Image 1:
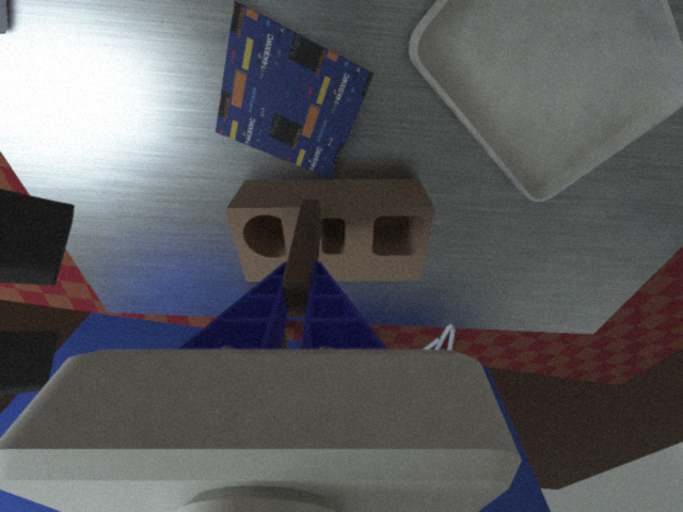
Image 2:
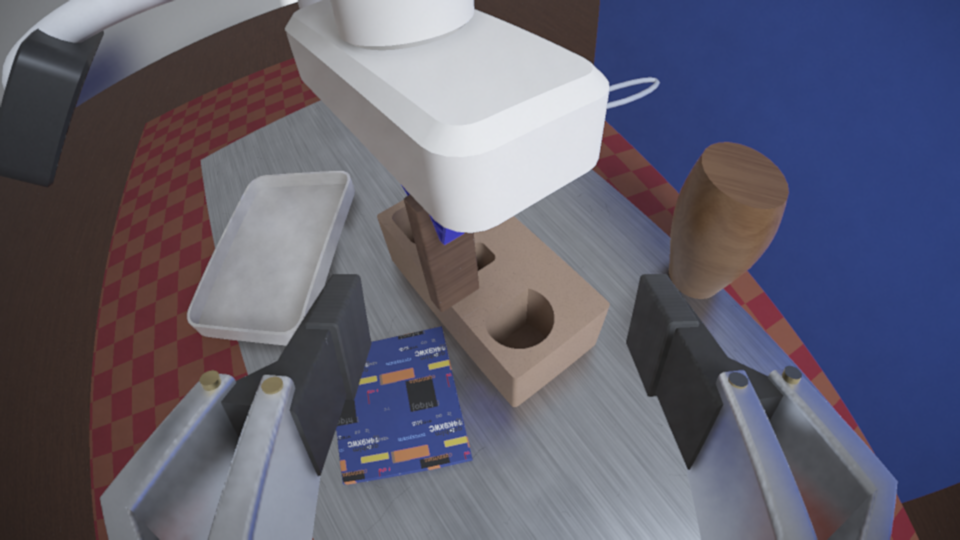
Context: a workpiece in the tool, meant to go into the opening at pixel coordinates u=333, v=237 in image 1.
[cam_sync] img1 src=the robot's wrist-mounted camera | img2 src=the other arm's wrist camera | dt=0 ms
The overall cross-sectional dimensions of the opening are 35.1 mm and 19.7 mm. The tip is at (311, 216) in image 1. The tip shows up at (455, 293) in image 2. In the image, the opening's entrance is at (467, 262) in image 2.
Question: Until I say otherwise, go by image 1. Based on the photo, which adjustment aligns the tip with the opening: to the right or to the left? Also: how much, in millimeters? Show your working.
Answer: Tip at (311, 216), opening at (333, 237)
Gap along the axis ≈ 2.4 mm
Pushed straight in, it lands at (312, 215)
Its miss has a component of 23.1 px to the left
Scale that way ≈ 1.27 px/mm
Offset = 23.1 / 1.27 = 18.2 mm
=> Right, 18.2 mm
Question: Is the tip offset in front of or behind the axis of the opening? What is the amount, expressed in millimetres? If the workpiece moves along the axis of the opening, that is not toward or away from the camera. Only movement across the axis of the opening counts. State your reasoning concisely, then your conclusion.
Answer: Image 1: tip at (311, 216), opening at (333, 237)
Image 2: tip at (455, 293), opening at (467, 262)
Let g be the gap along the axis, d the offset away from image 1's camera, and s the offset to the right in image 1
s ≈ -18.1 mm
In image 1 it looks -14.8 mm out along the axis: 0.57 g + 0.82 d + 0.06 s = -14.8
In image 2 it looks -10.1 mm across the axis (right is positive): 0.92 d - 0.38 s = -10.1
Solving: g = 2.5 mm, d = -18.5 mm
=> In front, 18.5 mm
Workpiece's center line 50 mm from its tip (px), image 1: (305, 257)
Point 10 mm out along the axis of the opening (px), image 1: (332, 244)
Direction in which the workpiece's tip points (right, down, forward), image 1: [0.00, -0.62, 0.78]
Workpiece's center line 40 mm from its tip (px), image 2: (447, 252)
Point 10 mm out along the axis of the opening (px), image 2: (466, 253)
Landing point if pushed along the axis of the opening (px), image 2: (455, 295)
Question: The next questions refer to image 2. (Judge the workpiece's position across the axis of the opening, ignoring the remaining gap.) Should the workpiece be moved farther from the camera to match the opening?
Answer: Yes
